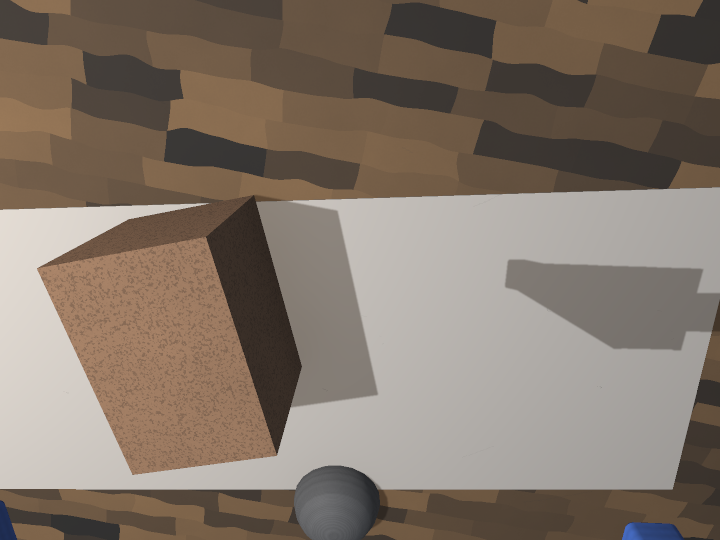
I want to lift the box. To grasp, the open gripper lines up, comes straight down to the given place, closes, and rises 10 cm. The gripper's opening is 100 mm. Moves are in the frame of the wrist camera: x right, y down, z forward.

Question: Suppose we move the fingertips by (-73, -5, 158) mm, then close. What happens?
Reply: It's held firmly, and lifts cleanly.
